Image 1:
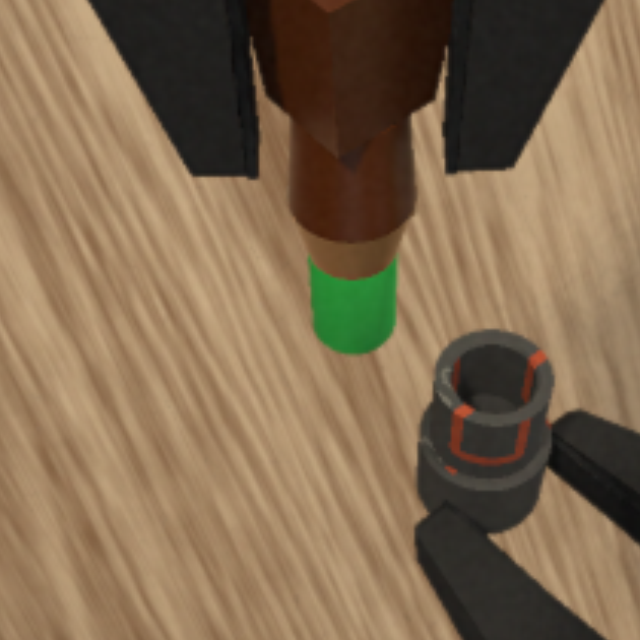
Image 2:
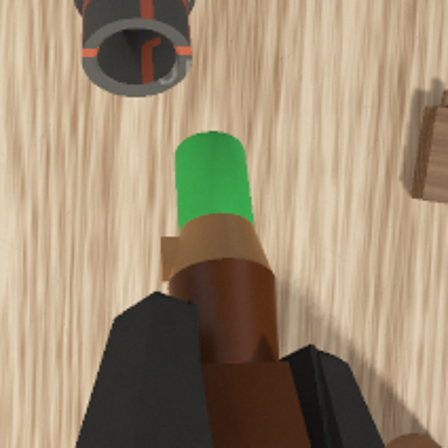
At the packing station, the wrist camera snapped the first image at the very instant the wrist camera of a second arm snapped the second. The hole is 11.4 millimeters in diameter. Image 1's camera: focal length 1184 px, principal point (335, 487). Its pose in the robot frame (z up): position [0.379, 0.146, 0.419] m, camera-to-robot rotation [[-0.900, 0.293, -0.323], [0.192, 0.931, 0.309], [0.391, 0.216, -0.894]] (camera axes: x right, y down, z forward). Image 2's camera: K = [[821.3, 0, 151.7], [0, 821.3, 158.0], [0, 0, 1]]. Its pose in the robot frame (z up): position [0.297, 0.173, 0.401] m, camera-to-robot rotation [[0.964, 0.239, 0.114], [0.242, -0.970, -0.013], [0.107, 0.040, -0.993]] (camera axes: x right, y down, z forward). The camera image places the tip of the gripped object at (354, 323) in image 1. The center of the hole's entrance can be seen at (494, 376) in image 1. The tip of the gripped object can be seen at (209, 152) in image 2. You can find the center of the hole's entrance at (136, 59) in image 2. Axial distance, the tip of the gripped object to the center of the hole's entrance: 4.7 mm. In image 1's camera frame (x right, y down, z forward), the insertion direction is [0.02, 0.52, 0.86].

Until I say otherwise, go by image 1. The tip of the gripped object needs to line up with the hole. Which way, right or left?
Right
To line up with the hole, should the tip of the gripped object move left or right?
Right
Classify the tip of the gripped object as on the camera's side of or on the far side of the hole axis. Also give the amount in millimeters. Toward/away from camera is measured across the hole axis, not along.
Far side, 4 mm
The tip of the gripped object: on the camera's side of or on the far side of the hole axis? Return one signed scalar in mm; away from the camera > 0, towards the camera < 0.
4
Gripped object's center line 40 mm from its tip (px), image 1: (349, 76)
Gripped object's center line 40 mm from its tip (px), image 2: (232, 404)
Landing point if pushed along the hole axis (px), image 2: (207, 129)
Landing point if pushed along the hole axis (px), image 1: (354, 345)
